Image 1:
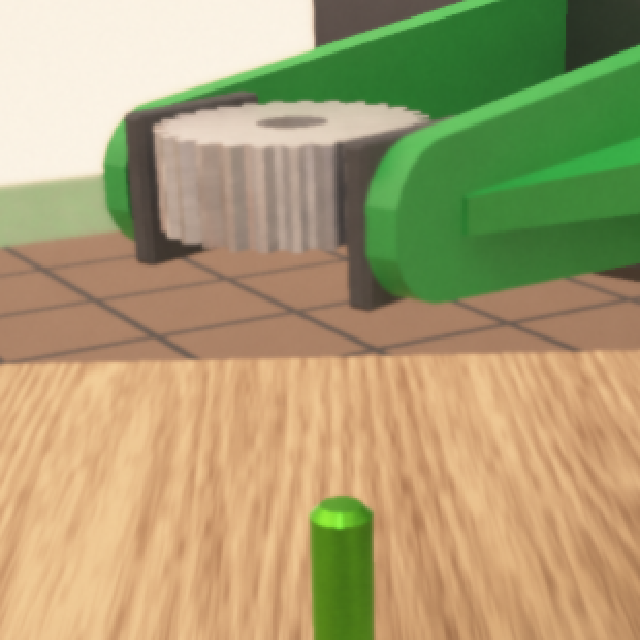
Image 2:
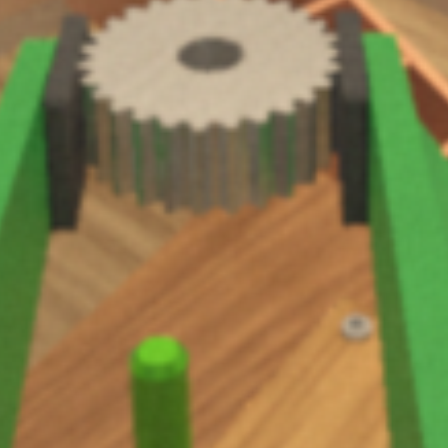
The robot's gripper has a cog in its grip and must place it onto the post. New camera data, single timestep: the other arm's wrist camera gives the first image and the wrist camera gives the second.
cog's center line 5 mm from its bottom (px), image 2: x=211, y=86
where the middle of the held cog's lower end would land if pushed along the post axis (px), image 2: x=220, y=361
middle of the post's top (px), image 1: x=341, y=504
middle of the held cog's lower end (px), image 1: x=296, y=220
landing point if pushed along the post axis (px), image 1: x=304, y=482
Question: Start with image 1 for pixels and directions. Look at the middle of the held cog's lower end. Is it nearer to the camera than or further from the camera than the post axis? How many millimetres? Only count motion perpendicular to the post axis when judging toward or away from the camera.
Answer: further, 5.2 mm
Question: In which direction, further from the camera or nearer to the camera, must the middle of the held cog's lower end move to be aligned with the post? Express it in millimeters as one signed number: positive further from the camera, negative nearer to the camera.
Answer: -5.2
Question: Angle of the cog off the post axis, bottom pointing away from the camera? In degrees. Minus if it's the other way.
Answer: -0.1
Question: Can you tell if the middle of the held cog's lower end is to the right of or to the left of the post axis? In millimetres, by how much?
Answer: left, 3.2 mm
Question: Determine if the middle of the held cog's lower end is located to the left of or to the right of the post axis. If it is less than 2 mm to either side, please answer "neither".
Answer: left
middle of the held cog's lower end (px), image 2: x=212, y=136
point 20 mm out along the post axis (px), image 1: x=336, y=280
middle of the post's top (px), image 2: x=158, y=350
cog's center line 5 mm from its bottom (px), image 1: x=293, y=160
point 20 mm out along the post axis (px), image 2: x=149, y=164
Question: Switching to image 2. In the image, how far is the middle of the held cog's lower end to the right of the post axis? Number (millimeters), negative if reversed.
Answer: 5.7
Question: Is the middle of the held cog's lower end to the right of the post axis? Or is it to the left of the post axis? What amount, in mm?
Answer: right, 5.7 mm
